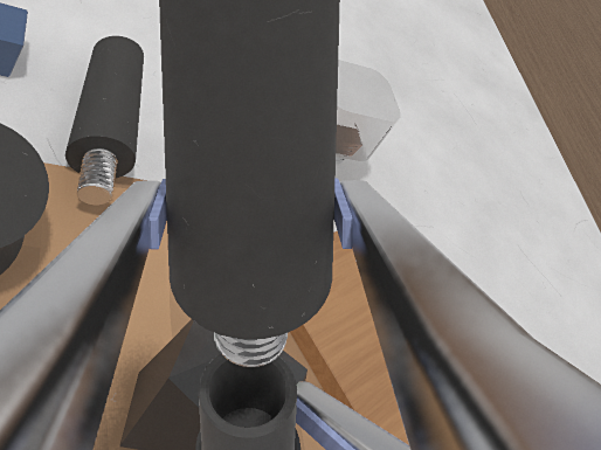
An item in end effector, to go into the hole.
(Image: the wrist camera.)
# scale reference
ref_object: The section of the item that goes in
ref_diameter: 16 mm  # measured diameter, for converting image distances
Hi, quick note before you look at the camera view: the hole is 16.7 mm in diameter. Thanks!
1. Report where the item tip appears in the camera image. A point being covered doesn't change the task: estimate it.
[251, 335]

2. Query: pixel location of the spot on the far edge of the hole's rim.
[247, 353]

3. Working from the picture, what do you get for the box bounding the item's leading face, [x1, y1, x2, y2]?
[217, 307, 284, 366]

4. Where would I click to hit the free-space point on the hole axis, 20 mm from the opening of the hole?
[247, 325]

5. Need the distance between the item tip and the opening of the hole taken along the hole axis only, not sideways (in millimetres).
9.9 mm

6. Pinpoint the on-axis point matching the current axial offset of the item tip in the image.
[247, 358]

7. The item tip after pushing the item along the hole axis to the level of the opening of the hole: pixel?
[251, 364]

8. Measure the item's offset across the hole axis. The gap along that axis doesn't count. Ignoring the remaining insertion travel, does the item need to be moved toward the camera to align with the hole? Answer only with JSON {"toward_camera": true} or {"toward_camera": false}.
{"toward_camera": true}
